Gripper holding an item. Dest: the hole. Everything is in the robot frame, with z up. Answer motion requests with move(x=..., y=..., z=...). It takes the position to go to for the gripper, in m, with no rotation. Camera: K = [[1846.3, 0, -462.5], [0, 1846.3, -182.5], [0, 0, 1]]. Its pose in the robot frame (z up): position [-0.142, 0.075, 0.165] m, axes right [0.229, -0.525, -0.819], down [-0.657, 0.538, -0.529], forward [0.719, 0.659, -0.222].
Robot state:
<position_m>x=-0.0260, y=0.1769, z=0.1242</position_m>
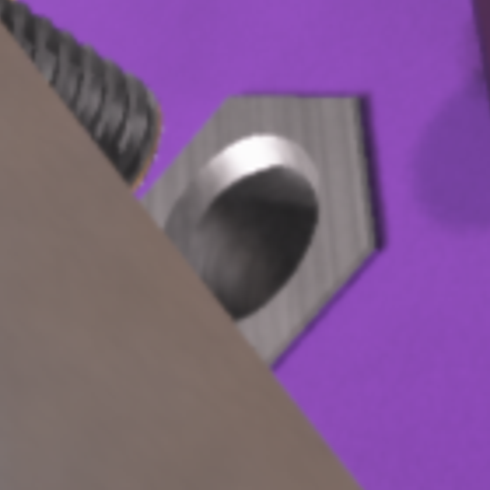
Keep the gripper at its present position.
move(x=-0.0260, y=0.1769, z=0.1242)
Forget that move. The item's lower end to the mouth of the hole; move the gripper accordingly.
move(x=-0.0177, y=0.1829, z=0.1016)
